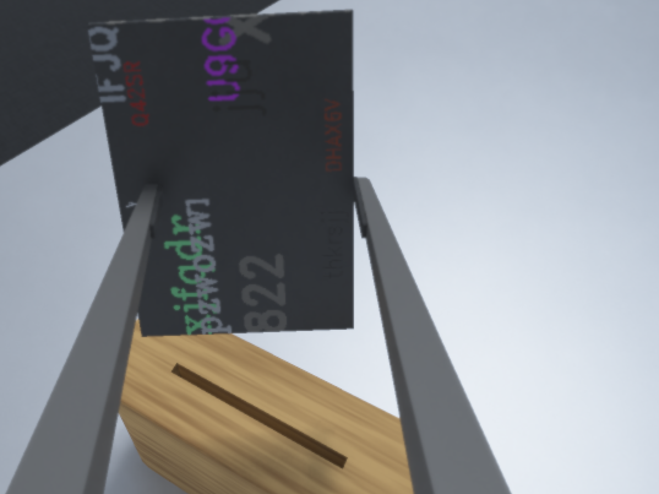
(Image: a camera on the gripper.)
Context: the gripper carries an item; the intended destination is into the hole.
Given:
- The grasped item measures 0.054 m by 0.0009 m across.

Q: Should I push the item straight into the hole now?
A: Not yet. Swing the item's back end 5.6 degrees left and 11.9 degrees closer to the camera, pivoting on its bottom. Roll it 31.0 degrees clockwise, as seen from its back end. Shift the item 3.1 mm left and 2.9 mm closer to the camera. Then guide it straight in.
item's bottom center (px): (247, 332)
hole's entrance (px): (253, 412)
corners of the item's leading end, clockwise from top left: (147, 334), (348, 327), (348, 329), (147, 337)
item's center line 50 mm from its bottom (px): (232, 166)
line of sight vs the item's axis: 43.5 degrees
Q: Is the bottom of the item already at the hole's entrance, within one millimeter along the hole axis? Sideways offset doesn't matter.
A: no
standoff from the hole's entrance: 34.7 mm
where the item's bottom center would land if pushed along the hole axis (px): (261, 398)
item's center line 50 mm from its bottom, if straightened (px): (219, 201)
